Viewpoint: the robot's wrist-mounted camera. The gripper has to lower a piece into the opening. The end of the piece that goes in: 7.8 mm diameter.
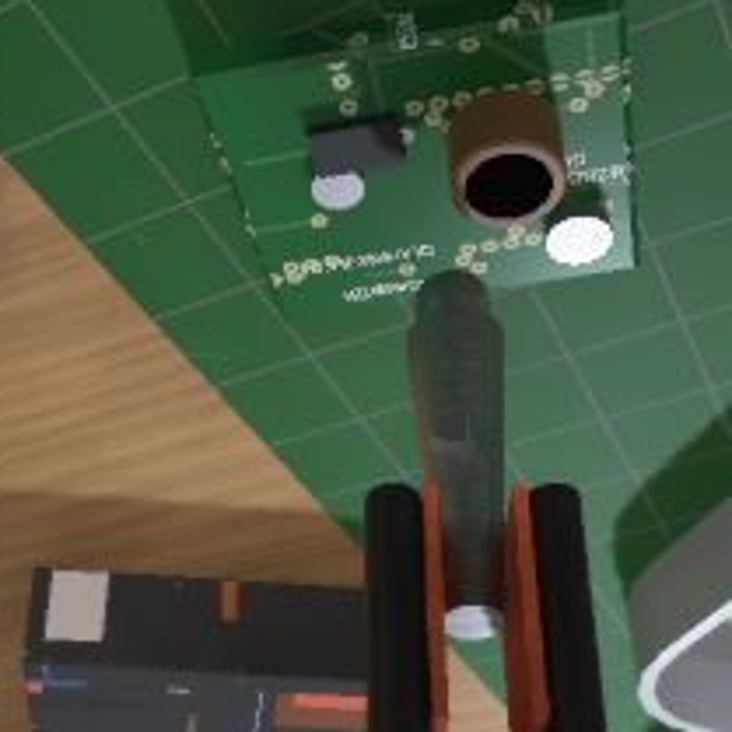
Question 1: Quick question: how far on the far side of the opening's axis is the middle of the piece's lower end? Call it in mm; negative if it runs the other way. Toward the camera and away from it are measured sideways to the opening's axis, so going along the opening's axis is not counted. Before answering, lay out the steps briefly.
Tip at [451, 295], opening at [508, 187]
Gap along the axis ≈ 3.2 mm
Pushed straight in, it lands at [450, 273]
Its miss has a component of 79.5 px farther from the camera
Scale that way ≈ 6.98 px/mm
Offset = 79.5 / 6.98 = 11.4 mm
Final answer: 11.4
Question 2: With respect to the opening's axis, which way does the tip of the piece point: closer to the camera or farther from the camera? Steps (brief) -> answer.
If it were straight, the piece would be seen about 48° from end-on
It's seen about 44° from end-on
Its tail end leans 48 - 44 = 4° closer to the camera, so its tip points farther from the camera
Final answer: Farther
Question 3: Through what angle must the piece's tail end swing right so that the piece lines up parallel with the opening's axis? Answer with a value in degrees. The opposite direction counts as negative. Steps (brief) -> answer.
Tip at [451, 295]
30 mm back along its center line: [466, 523]
If it were straight, that would be at [466, 535]
The difference has a component of 1.6 px right
At about 10.78 px/mm, that's 1.6 / 10.78 = 0.1 mm
Its tail end leans asin(0.1 / 30) = 0° that way
Final answer: 0
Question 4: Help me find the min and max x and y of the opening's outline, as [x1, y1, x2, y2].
[464, 153, 553, 219]
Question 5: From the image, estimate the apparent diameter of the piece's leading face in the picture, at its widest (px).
74 px
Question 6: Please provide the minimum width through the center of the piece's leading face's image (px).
53 px
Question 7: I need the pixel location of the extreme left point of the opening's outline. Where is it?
[464, 192]
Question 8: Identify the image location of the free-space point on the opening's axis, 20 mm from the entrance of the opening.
[523, 341]
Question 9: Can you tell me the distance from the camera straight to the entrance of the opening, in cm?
14.2 cm
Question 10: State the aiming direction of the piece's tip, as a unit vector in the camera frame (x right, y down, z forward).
[0.00, -0.80, 0.60]
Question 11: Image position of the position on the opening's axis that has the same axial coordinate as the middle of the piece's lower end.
[510, 210]
